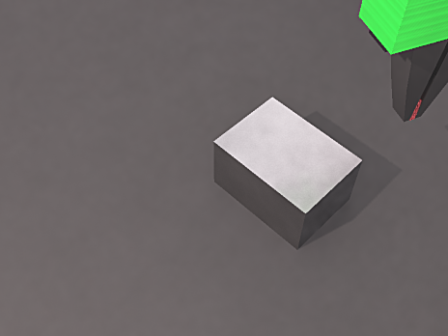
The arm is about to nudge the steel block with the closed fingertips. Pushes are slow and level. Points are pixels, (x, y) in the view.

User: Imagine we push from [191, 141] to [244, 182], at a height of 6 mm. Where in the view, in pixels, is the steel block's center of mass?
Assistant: [284, 171]

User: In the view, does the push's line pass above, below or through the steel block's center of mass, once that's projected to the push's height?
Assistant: Below it

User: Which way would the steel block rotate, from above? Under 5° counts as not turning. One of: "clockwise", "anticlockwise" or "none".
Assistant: anticlockwise
